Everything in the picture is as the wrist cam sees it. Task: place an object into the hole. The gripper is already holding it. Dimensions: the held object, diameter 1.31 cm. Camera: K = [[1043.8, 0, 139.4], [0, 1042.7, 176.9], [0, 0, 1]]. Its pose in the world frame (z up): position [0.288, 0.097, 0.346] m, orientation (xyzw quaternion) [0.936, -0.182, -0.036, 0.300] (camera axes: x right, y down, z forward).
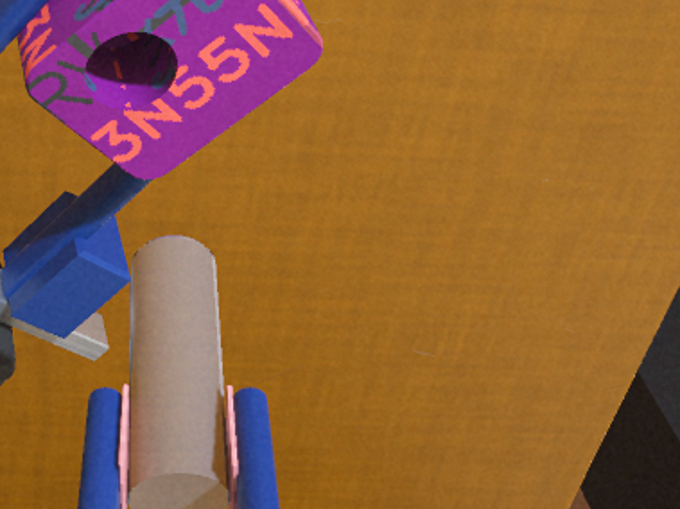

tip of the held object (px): (173, 261)
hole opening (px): (131, 71)
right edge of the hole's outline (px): (176, 58)
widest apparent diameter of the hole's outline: 95 px
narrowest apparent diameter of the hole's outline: 75 px
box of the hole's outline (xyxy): [84, 32, 177, 108]
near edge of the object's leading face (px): (165, 235)
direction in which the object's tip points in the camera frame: [0.00, -0.69, 0.72]
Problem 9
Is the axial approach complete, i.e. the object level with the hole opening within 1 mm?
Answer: no
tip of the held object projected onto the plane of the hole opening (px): (137, 137)
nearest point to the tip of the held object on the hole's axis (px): (168, 194)
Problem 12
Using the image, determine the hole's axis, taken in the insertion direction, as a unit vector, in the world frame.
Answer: [-0.09, 0.17, -0.98]
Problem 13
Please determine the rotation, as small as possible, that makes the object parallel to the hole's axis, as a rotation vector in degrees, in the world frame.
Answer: [3, 10, 2]
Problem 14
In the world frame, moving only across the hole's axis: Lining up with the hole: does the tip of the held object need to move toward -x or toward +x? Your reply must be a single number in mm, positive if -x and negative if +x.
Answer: -4.2
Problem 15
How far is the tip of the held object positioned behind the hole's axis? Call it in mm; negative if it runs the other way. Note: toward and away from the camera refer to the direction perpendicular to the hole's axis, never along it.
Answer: 14.5
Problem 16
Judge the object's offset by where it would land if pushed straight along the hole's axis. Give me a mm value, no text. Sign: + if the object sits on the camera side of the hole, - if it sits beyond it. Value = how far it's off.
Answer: -14.5
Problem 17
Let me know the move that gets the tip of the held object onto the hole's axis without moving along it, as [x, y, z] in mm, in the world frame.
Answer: [4.2, 13.9, 2.1]
